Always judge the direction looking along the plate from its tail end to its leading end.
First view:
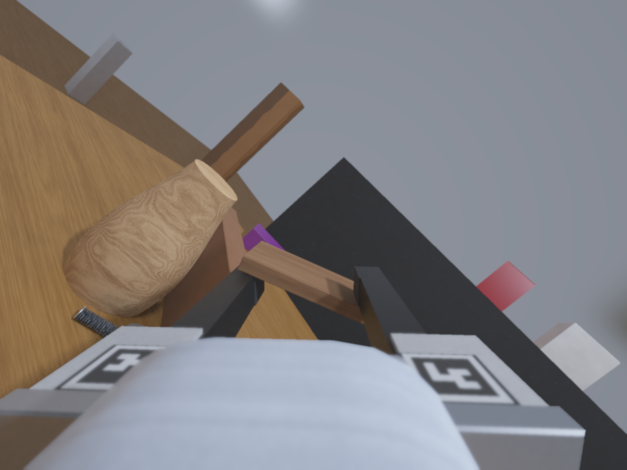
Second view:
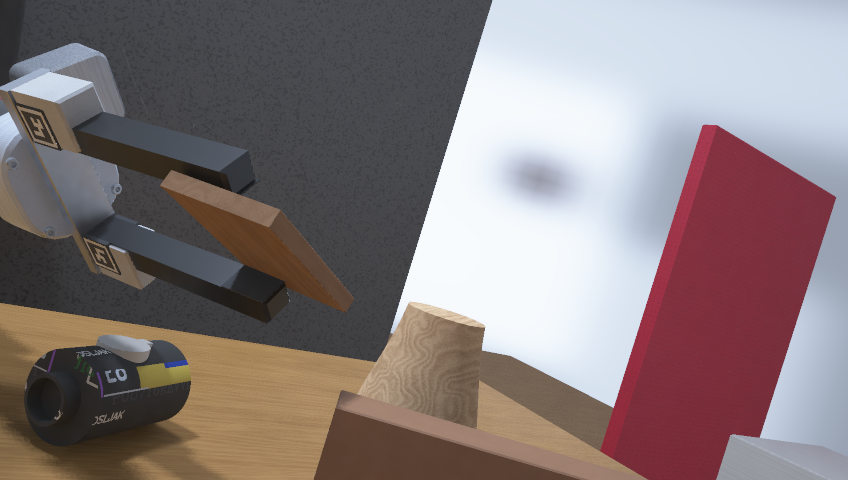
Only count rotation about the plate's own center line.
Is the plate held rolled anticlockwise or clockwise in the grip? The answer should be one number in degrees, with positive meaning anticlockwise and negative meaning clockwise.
-23
